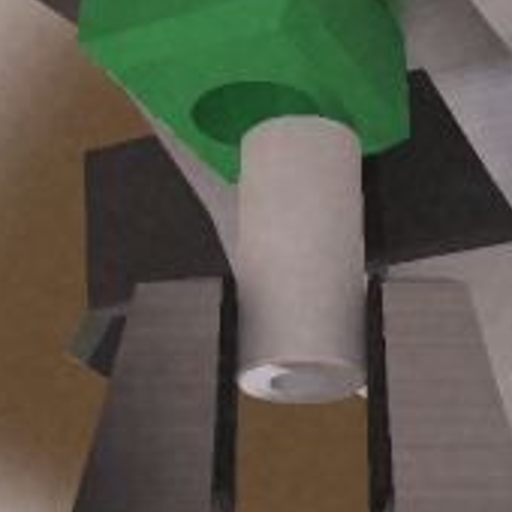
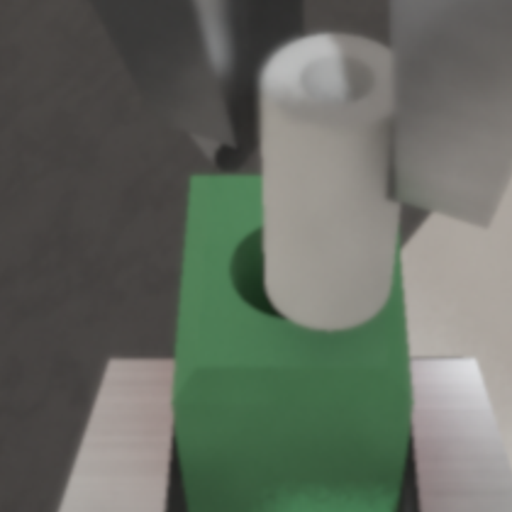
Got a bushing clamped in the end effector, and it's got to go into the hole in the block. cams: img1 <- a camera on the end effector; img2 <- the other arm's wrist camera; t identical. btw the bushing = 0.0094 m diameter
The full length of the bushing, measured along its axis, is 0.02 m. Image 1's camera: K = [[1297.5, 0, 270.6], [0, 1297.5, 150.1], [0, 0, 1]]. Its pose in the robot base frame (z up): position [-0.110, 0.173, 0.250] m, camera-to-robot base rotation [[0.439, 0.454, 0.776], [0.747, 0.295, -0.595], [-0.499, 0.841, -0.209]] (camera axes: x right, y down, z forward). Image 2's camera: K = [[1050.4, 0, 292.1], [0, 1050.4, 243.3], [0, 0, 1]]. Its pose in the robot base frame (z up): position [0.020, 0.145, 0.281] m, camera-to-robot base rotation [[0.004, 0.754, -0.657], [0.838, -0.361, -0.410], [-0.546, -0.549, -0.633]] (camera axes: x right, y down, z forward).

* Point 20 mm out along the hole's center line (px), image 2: [294, 69]
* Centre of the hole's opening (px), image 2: [294, 267]
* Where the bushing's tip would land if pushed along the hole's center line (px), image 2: [327, 295]
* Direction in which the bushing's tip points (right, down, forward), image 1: [0.01, -0.86, 0.50]
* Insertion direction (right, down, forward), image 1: [0.01, -0.87, 0.50]
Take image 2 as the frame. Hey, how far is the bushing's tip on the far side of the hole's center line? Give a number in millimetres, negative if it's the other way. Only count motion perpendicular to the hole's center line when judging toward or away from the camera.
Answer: -2.7
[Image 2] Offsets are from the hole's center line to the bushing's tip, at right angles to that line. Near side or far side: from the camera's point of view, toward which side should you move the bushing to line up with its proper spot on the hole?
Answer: Far side
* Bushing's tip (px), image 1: [300, 146]
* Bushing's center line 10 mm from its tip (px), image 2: [332, 187]
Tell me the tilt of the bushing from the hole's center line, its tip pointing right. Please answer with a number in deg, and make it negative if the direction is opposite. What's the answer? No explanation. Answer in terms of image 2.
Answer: 0
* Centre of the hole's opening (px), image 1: [256, 115]
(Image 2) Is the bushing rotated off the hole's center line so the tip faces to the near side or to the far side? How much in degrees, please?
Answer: 0 degrees
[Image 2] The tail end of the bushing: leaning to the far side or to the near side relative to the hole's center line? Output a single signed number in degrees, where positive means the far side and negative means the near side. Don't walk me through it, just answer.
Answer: 0
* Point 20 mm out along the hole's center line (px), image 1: [252, 356]
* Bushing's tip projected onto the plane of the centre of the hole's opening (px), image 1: [300, 125]
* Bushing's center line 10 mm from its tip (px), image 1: [301, 262]
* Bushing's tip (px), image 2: [328, 279]
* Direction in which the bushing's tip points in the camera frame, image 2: [0.00, 0.66, 0.75]
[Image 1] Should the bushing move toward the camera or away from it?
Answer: toward
